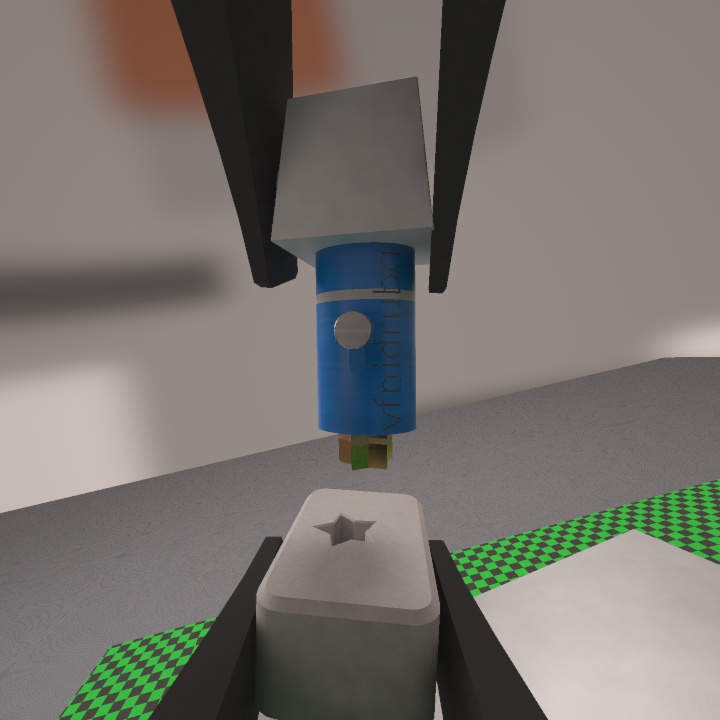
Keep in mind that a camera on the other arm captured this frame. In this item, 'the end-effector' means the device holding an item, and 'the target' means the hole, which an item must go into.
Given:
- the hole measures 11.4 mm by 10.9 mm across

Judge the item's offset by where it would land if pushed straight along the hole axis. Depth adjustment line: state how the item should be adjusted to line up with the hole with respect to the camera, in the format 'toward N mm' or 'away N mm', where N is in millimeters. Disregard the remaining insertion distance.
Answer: toward 4 mm
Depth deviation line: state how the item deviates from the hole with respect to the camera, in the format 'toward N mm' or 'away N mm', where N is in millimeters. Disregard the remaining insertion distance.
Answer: away 4 mm
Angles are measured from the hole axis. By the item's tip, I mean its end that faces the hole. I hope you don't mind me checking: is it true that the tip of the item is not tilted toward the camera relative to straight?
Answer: No
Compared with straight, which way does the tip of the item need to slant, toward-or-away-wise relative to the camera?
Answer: Away from the camera
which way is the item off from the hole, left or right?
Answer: right
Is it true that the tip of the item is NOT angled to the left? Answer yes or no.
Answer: yes
